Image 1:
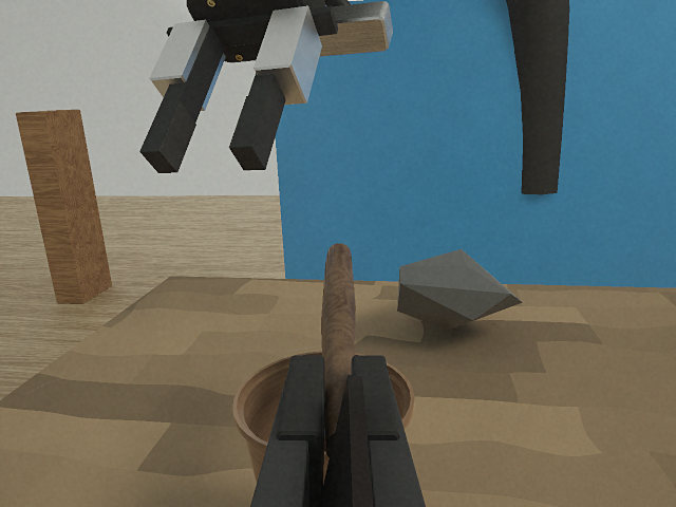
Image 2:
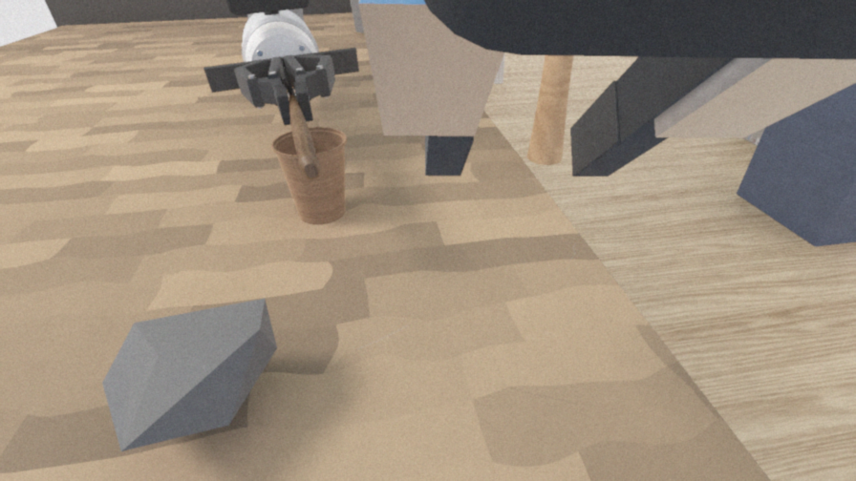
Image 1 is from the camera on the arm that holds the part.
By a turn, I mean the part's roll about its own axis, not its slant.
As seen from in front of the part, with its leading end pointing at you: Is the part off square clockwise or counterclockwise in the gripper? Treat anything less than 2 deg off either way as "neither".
Counterclockwise

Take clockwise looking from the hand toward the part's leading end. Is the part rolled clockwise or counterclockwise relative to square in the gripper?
Clockwise
